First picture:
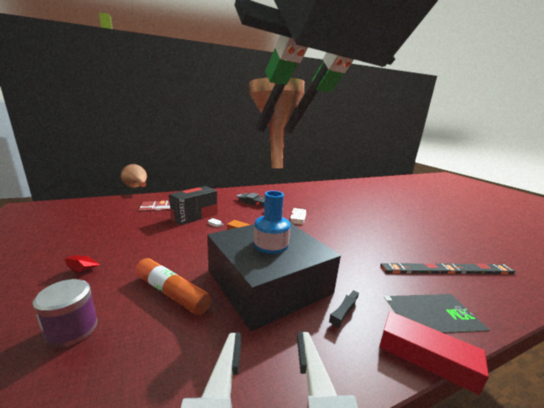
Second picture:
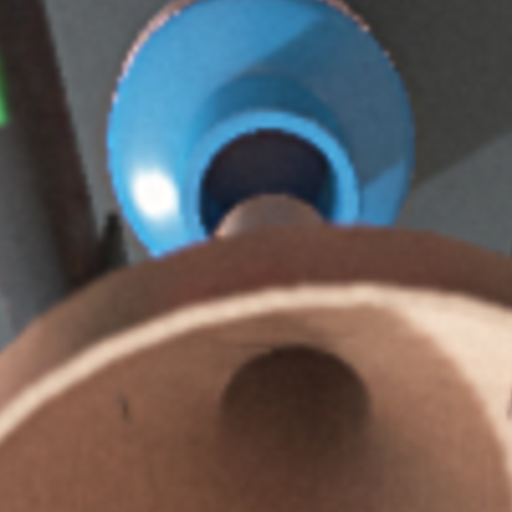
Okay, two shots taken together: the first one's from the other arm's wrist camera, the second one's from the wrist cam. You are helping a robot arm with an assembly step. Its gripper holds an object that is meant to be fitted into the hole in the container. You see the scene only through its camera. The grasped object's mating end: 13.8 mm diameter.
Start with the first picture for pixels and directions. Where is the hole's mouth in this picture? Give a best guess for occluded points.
(274, 193)

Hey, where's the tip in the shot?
(277, 167)

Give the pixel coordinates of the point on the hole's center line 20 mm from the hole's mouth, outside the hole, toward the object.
(275, 175)

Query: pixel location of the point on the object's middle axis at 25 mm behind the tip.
(276, 142)

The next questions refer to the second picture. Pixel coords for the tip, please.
(273, 250)

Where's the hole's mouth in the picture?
(270, 203)

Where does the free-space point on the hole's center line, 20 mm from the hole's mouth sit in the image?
(276, 242)

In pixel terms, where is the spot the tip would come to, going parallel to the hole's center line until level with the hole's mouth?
(266, 194)

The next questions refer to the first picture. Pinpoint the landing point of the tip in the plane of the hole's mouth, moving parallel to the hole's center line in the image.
(275, 193)

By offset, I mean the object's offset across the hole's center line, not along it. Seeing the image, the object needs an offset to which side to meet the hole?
The left

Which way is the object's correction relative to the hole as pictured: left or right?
Left

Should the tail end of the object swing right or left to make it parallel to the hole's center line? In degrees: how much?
4 deg right

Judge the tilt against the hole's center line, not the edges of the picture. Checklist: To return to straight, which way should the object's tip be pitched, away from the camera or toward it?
The tip should be pitched 5° away from the camera.

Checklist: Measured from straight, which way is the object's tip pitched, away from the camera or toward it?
The tip is pitched 5° toward the camera.
